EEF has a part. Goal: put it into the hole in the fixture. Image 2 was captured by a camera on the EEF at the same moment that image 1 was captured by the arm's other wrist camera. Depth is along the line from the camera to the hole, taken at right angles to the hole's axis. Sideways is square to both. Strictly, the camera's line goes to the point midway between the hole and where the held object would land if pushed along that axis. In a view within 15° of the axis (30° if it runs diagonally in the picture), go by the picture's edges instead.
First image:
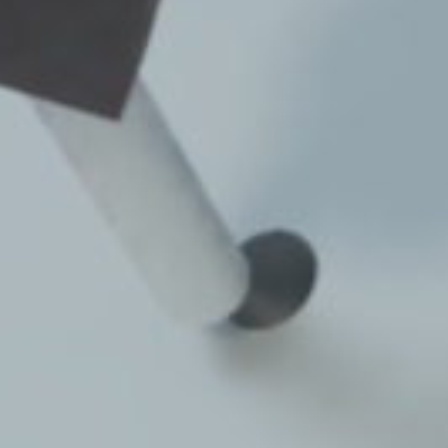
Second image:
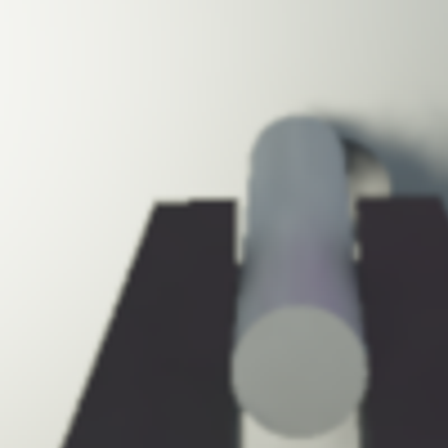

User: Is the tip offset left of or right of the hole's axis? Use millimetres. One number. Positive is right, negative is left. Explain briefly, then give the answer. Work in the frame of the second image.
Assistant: Tip at (296, 161), hole at (335, 192)
Gap along the axis ≈ 2.5 mm
Pushed straight in, it lands at (300, 158)
Its miss has a component of 34.5 px left
Scale that way ≈ 21.51 px/mm
Offset = 34.5 / 21.51 = 1.6 mm
=> -1.6
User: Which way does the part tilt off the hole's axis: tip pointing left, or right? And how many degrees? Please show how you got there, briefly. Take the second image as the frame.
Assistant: Tip at (296, 161)
30 mm back along its center line: (298, 318)
If it were straight, that would be at (236, 214)
The difference has a component of 62.2 px right
At about 28.37 px/mm, that's 62.2 / 28.37 = 2.2 mm
Its rear end leans asin(2.2 / 30) = 4° that way, so its tip points left
=> 4° left
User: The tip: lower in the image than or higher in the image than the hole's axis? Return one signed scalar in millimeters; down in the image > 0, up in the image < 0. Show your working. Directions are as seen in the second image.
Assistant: Tip at (296, 161), hole at (335, 192)
Gap along the axis ≈ 2.5 mm
Pushed straight in, it lands at (300, 158)
Its miss has a component of 33.9 px up in the image
Scale that way ≈ 21.88 px/mm
Offset = 33.9 / 21.88 = 1.5 mm
=> -1.5
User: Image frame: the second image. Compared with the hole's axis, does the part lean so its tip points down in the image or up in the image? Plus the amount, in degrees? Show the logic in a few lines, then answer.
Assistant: Tip at (296, 161)
30 mm back along its center line: (298, 318)
If it were straight, that would be at (236, 214)
The difference has a component of 105.2 px down in the image
At about 29.0 px/mm, that's 105.2 / 29.0 = 3.6 mm
Its rear end leans asin(3.6 / 30) = 7° that way, so its tip points up in the image
=> 7° up
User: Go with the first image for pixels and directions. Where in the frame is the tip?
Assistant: (202, 283)
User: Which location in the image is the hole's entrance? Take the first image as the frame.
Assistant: (266, 279)
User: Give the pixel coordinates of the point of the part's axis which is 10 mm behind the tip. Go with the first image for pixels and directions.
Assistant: (126, 157)
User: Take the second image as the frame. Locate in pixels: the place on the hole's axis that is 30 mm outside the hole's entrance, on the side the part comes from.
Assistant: (286, 252)
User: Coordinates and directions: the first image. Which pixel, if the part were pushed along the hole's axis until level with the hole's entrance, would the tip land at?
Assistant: (227, 309)
